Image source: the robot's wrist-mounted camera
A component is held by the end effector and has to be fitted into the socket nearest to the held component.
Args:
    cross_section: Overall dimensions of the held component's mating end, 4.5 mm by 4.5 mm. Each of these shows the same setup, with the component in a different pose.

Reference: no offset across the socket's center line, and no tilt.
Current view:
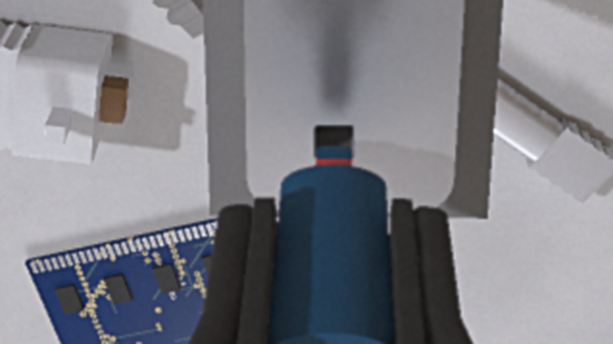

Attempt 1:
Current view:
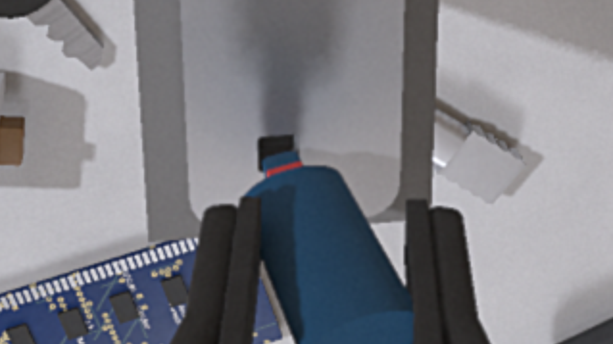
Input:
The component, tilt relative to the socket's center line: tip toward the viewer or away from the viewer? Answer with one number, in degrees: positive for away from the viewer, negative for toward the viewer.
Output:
0.7
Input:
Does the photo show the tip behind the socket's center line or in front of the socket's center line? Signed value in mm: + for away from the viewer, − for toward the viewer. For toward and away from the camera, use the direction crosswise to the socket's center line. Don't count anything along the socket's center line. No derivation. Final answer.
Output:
1.2
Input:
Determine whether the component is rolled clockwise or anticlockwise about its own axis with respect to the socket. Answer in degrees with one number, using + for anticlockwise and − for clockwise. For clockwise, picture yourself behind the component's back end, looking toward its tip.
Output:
7.1
